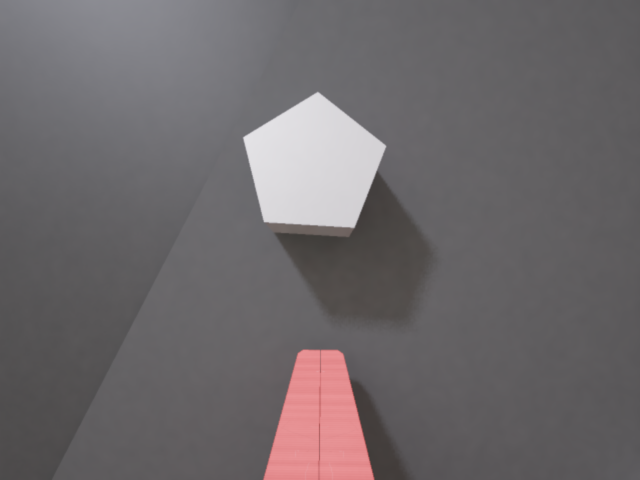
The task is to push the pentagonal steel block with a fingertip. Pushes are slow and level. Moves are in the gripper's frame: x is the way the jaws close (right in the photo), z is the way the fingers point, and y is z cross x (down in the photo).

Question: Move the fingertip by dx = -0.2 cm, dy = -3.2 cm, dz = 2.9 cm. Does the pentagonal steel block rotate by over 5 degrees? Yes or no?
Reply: No

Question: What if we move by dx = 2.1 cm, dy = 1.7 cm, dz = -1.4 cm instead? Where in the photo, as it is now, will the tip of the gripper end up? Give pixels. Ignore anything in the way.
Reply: [398, 447]
